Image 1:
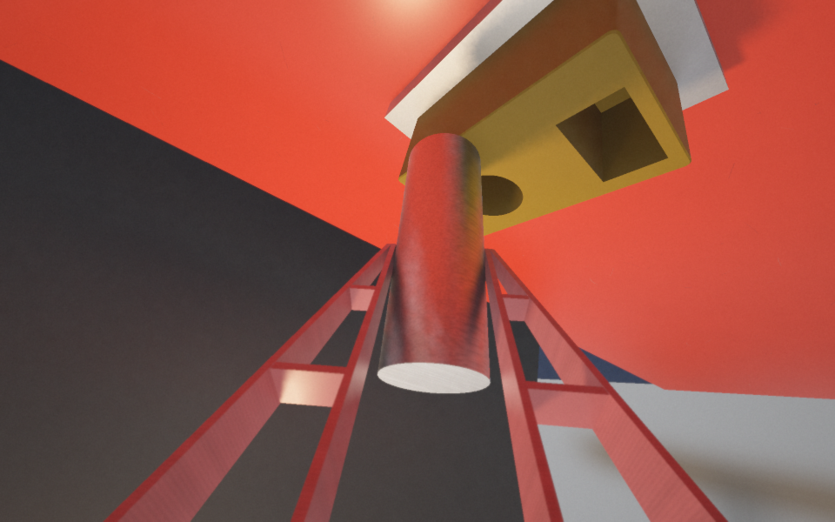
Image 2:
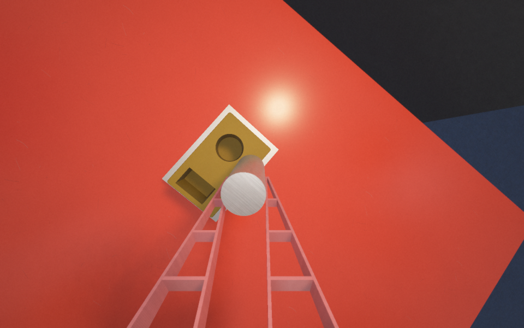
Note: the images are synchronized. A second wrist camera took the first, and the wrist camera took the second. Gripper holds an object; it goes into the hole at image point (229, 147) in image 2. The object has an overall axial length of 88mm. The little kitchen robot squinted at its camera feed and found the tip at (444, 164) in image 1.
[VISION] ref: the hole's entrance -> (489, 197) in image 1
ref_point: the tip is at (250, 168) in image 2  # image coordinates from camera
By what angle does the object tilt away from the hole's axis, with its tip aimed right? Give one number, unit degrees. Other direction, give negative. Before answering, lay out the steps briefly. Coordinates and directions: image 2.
Tip at (250, 168)
50 mm back along its center line: (247, 180)
If it were straight, that would be at (256, 172)
The difference has a component of 8.5 px left
At about 1.18 px/mm, that's 8.5 / 1.18 = 7.2 mm
Its back end leans asin(7.2 / 50) = 8° that way, so its tip points right
=> 8
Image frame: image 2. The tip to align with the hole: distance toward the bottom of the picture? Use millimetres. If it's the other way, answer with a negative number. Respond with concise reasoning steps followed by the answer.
Tip at (250, 168), hole at (229, 147)
Gap along the axis ≈ 4.8 mm
Pushed straight in, it lands at (250, 168)
Its miss has a component of 20.4 px toward the bottom of the picture
Scale that way ≈ 0.91 px/mm
Offset = 20.4 / 0.91 = 22.4 mm
=> -22.4
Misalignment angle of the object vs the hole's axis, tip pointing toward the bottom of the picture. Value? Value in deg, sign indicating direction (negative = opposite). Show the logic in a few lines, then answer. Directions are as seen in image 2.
Tip at (250, 168)
50 mm back along its center line: (247, 180)
If it were straight, that would be at (256, 172)
The difference has a component of 8.1 px toward the bottom of the picture
At about 1.19 px/mm, that's 8.1 / 1.19 = 6.8 mm
Its back end leans asin(6.8 / 50) = 8° that way, so its tip points toward the top of the picture
=> -8
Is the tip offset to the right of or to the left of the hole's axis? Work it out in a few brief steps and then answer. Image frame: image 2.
Tip at (250, 168), hole at (229, 147)
Gap along the axis ≈ 4.8 mm
Pushed straight in, it lands at (250, 168)
Its miss has a component of 20.5 px right
Scale that way ≈ 0.92 px/mm
Offset = 20.5 / 0.92 = 22.3 mm
=> right
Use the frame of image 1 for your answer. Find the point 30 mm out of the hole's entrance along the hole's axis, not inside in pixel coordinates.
(481, 251)
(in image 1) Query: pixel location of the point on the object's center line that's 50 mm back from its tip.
(439, 263)
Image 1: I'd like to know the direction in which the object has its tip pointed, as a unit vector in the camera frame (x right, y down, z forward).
[0.08, -0.83, 0.56]
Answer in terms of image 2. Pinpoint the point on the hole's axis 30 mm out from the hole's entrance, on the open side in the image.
(229, 146)
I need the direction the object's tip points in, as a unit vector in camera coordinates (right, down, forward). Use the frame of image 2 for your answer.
[0.00, -0.17, 0.98]
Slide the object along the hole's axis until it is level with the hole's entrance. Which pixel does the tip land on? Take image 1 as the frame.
(446, 156)
